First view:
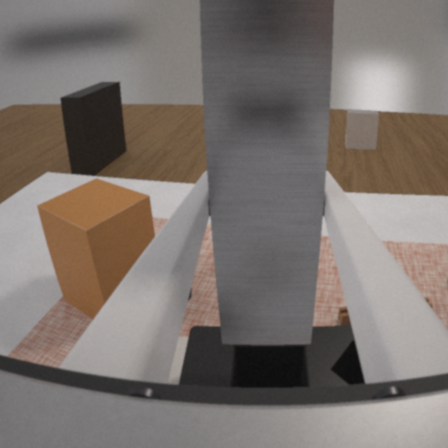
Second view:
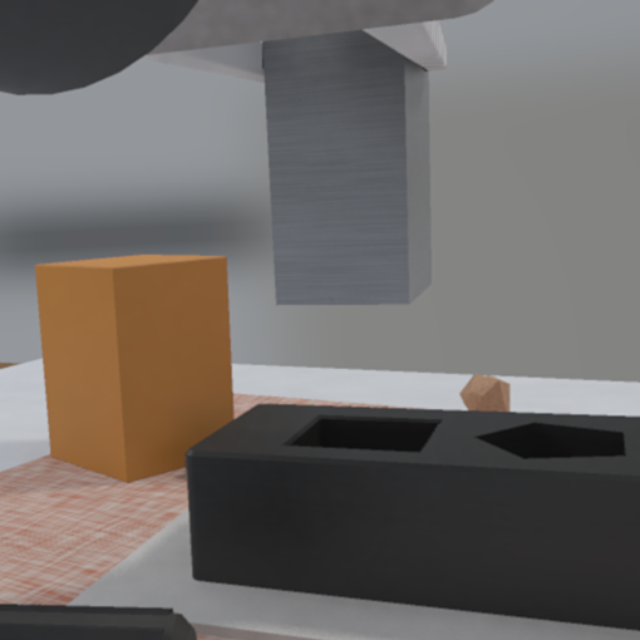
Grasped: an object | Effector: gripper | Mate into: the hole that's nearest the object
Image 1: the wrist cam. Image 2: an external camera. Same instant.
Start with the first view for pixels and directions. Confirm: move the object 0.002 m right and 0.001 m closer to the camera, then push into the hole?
Not yet. Swing the object's upper end 3 degrees farther from the camera, pivoting on its tip. Then make that move, and guide it straight in.
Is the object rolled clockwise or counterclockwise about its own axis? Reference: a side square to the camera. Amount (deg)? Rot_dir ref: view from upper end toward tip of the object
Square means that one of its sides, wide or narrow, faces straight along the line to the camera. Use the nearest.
0 degrees
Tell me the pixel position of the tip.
[266, 314]
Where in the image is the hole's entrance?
[270, 371]
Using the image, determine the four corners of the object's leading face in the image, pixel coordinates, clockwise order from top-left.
[228, 287], [304, 287], [310, 344], [222, 343]
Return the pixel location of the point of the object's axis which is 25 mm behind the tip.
[266, 274]
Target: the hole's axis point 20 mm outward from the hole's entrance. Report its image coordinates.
[270, 346]
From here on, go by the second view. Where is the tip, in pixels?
[356, 294]
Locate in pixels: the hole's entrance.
[365, 432]
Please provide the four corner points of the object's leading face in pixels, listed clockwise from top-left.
[276, 305], [312, 285], [431, 283], [409, 304]
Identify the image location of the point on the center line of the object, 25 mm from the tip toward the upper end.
[353, 209]
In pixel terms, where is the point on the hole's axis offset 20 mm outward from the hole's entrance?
[363, 367]
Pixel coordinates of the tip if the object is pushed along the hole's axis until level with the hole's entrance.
[359, 431]
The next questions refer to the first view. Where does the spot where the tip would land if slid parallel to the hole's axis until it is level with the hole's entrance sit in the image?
[266, 370]
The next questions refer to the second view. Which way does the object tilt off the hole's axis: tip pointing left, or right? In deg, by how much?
1 degree right
